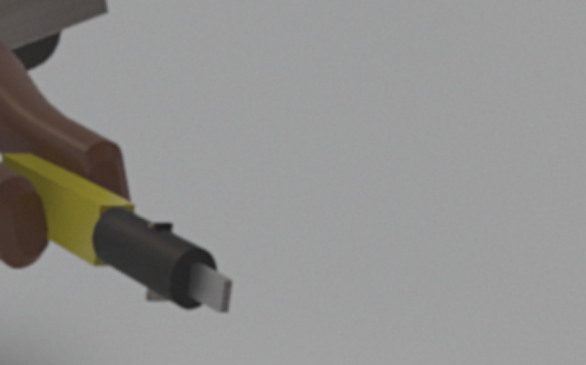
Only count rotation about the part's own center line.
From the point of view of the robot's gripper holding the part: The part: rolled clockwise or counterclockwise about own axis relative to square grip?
counterclockwise
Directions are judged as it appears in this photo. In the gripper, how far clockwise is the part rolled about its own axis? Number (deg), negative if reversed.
20.0
